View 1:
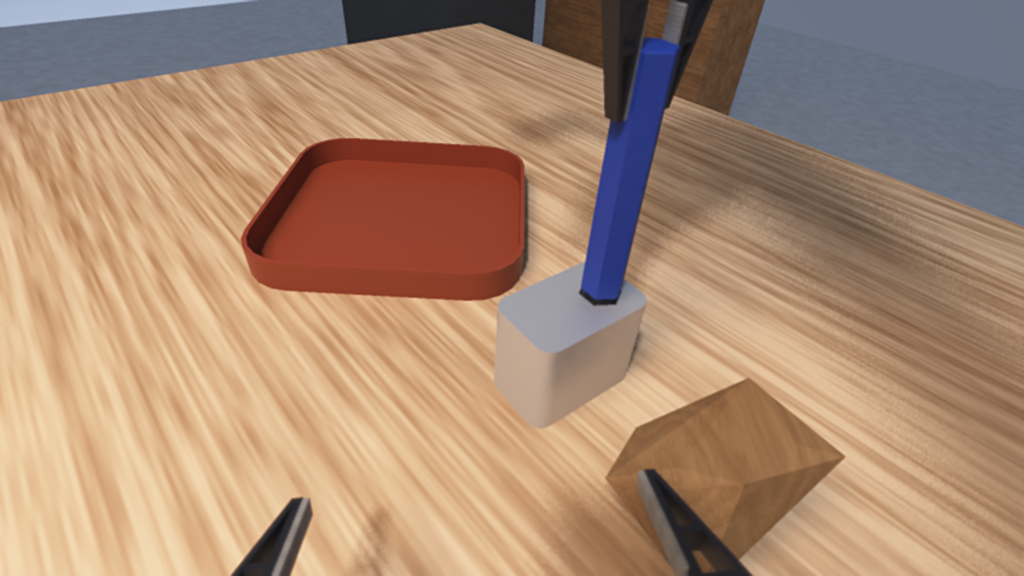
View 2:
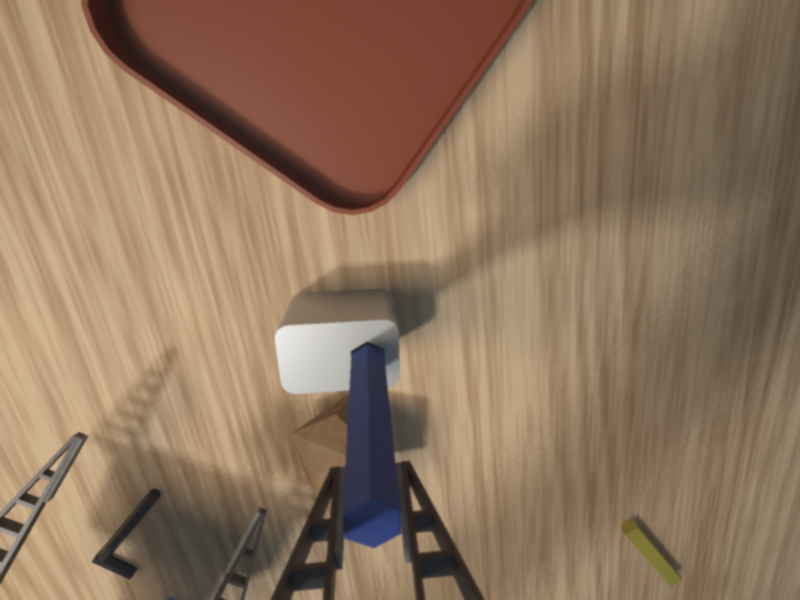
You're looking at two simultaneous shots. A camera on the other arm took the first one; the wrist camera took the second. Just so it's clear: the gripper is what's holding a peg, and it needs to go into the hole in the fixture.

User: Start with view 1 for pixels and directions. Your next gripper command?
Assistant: It's lined up and straight, so guide it straight in.
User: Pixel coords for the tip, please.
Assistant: (601, 287)
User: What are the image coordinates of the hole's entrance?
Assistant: (600, 292)
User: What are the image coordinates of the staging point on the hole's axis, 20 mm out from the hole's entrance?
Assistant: (608, 254)
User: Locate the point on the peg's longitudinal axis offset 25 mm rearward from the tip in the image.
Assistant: (611, 239)
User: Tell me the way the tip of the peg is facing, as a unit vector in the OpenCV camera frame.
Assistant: [-0.05, 0.77, 0.64]
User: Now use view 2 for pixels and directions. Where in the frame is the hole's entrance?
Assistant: (368, 358)
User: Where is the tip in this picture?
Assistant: (368, 361)
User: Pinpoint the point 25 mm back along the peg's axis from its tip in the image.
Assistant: (368, 388)
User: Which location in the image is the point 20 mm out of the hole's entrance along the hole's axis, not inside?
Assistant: (368, 379)
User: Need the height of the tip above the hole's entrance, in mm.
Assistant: 2.7
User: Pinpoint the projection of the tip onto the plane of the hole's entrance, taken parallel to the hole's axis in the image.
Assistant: (368, 359)
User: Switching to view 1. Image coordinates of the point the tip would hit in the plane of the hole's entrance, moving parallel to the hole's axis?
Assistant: (600, 292)
